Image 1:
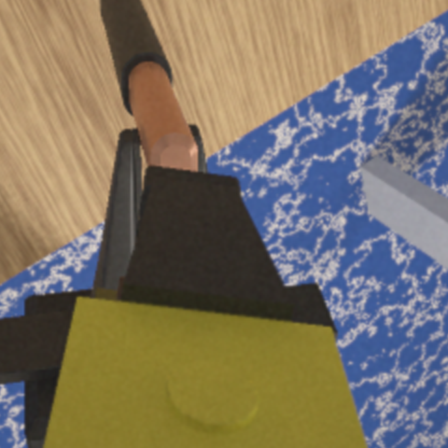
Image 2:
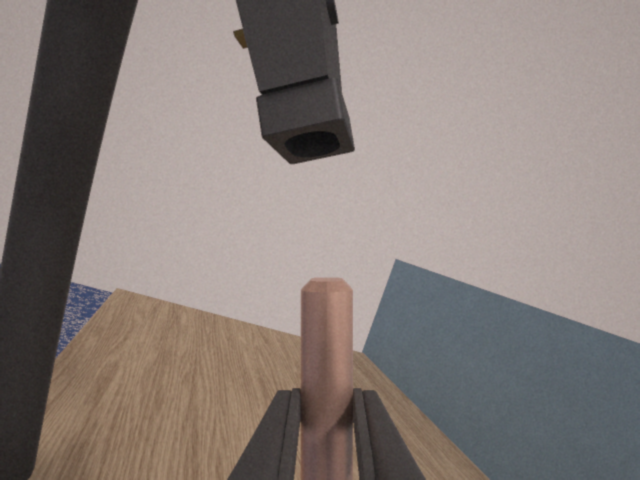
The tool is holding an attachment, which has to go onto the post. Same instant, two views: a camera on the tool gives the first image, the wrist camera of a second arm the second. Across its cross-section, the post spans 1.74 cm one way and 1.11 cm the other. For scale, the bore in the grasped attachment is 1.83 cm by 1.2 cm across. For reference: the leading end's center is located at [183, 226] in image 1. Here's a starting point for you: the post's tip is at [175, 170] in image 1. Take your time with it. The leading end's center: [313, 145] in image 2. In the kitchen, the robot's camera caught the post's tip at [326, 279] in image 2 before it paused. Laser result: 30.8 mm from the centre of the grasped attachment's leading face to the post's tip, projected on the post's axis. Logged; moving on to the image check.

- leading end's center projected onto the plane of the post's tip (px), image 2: [313, 278]
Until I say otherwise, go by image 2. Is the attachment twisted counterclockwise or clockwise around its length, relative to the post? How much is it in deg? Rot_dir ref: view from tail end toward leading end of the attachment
9.5° clockwise
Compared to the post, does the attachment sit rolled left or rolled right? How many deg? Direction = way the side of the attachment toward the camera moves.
9.5° left
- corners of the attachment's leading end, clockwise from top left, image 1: [145, 163], [240, 176], [219, 285], [130, 274]
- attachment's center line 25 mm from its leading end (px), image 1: [184, 300]
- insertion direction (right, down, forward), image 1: [-0.18, -0.47, 0.86]
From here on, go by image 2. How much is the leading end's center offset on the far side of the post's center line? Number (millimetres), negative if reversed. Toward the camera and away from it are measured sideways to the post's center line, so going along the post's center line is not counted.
3.9
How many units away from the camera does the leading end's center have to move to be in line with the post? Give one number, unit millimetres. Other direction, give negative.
-3.9
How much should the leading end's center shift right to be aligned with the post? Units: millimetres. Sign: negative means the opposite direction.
3.1
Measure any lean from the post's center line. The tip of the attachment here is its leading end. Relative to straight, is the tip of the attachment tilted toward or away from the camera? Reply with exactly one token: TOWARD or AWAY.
TOWARD
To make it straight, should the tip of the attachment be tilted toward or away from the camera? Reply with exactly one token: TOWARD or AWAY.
AWAY
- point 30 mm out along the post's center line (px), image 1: [199, 240]
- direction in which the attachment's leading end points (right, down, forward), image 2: [0.16, 0.98, -0.08]
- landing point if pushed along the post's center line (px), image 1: [161, 156]
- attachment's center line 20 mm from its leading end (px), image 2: [300, 64]
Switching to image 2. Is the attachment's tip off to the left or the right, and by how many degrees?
The right, 9.1°
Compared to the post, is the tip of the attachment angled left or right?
Right.
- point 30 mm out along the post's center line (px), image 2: [326, 144]
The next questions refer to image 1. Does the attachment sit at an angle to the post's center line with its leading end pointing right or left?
right
